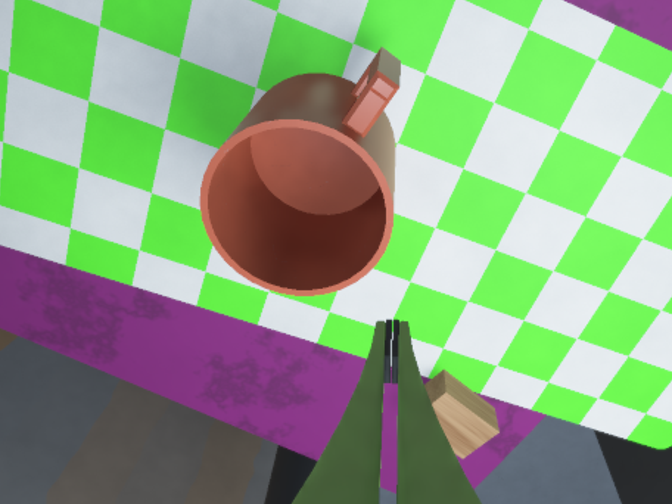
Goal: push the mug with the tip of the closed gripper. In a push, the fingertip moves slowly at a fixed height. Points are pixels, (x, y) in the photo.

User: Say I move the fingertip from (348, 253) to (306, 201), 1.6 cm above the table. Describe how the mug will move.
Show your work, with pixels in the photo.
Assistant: In the photo, it goes mostly up.
The center of mass is at (318, 164). Projected to the push's height, it's at (323, 150).
The push's line passes left of the center of mass.
Pushing up, left of the center of mass, turns it clockwise.
Answer: It slides, and turns clockwise by about 25° (seen from above).
